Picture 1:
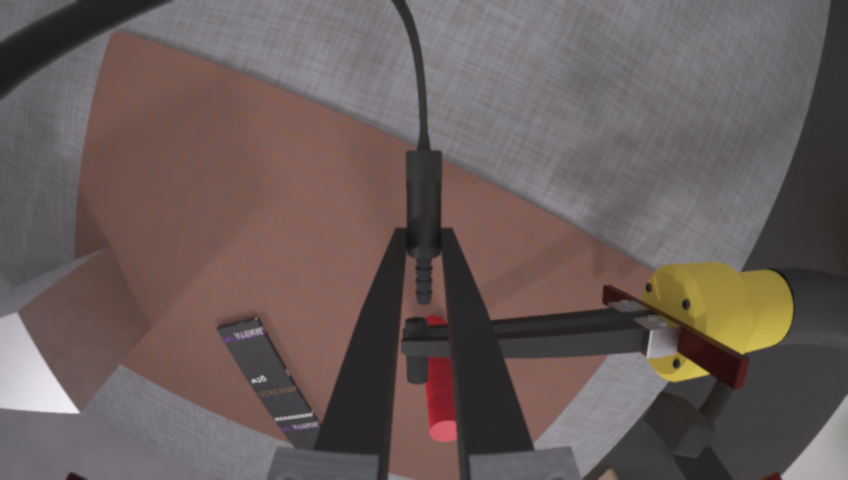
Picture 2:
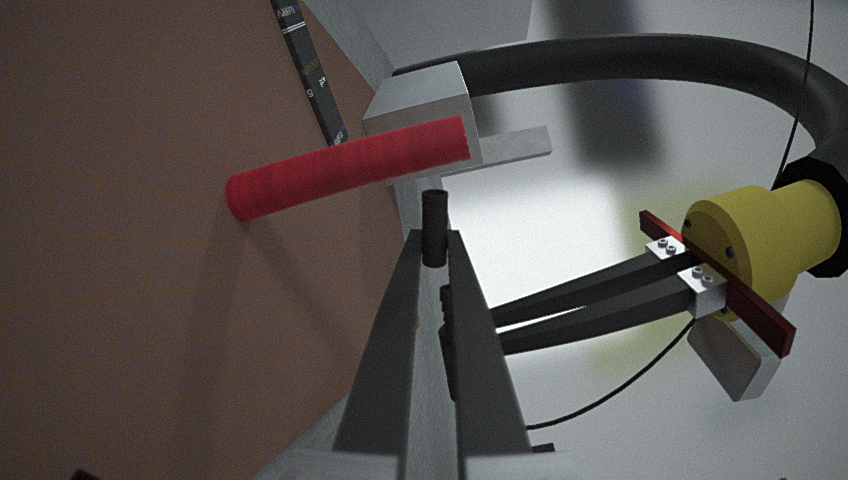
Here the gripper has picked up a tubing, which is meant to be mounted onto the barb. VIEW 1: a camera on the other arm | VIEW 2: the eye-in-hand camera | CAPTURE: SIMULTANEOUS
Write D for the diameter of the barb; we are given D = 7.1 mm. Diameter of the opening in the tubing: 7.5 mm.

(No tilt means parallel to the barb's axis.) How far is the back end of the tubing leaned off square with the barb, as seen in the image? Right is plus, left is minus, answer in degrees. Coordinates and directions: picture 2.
10°

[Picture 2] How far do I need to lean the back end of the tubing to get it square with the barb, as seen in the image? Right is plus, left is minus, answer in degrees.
-10°
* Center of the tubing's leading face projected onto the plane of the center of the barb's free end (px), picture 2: x=438, y=284
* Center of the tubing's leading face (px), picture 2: x=434, y=262
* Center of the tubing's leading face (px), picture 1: x=416, y=320
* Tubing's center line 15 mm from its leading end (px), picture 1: x=417, y=352

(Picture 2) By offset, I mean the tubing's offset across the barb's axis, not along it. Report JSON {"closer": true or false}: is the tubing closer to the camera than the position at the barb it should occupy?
{"closer": false}

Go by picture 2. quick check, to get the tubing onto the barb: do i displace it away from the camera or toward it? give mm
toward the camera, 3.5 mm
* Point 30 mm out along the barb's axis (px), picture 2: x=434, y=217
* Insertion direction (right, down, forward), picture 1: [0.00, -0.96, -0.28]
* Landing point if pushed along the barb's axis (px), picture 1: x=416, y=299
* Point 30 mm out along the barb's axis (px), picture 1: x=423, y=362
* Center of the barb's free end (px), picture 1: x=423, y=302
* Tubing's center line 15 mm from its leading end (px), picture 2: x=434, y=227
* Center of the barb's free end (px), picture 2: x=446, y=287
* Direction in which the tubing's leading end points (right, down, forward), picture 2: [0.00, 0.92, 0.40]

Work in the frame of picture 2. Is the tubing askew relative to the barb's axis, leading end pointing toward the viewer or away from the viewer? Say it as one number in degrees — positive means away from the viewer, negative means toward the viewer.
2

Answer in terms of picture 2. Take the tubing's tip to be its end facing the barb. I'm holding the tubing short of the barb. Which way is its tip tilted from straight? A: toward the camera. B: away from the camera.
B

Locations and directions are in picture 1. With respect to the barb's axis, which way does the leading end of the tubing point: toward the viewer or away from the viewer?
Away

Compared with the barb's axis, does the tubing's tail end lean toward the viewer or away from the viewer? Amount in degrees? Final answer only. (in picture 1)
10° toward

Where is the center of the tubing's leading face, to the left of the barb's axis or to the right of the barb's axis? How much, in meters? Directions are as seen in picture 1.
0.0032 m left

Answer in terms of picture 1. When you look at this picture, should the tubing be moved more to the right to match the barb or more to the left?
right

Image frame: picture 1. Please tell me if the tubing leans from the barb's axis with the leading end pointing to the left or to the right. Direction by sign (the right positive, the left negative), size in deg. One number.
-1
